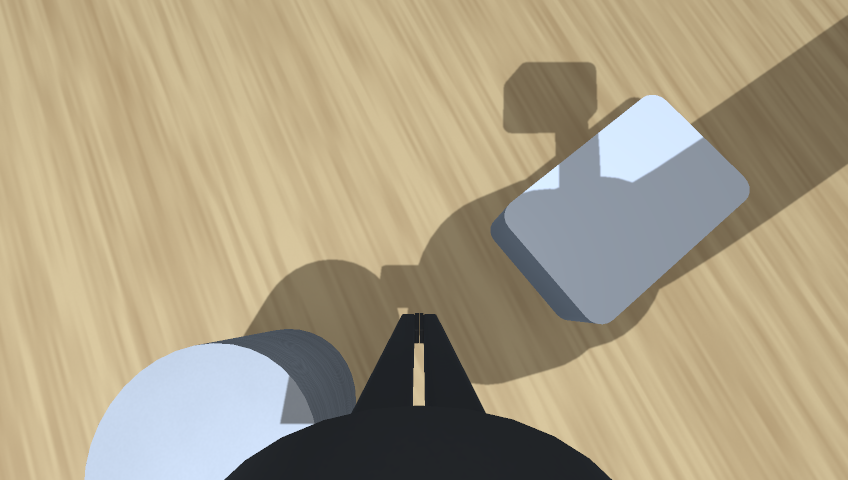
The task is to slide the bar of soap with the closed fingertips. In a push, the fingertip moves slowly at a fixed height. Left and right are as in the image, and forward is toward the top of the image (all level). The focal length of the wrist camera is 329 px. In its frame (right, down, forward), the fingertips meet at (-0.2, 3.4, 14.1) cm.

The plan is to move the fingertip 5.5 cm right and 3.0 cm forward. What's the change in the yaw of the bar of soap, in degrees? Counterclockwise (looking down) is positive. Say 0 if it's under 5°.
0
